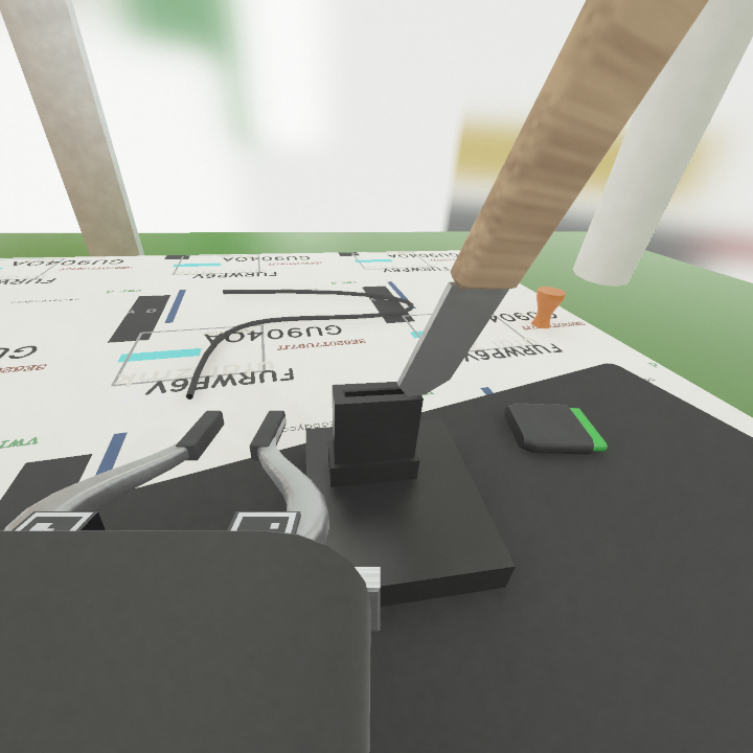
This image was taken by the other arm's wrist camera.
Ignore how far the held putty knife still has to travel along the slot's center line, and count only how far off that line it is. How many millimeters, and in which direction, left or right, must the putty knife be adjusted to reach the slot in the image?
16 mm, left

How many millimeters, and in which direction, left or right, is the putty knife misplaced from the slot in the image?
16 mm, right

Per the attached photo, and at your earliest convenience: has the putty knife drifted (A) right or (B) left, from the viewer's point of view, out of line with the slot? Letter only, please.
A

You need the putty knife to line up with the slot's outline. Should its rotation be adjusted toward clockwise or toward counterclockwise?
It should be adjusted toward clockwise.

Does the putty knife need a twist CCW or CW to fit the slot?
It needs a 16.4° twist CW.

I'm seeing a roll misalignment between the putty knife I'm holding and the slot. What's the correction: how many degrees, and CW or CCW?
16.4° CW

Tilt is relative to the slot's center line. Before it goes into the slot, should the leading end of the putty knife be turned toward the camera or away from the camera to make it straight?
toward

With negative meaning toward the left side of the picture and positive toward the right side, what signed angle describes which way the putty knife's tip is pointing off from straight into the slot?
-15.3°

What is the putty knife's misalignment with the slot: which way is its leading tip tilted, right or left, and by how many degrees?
Left, 15.3 degrees
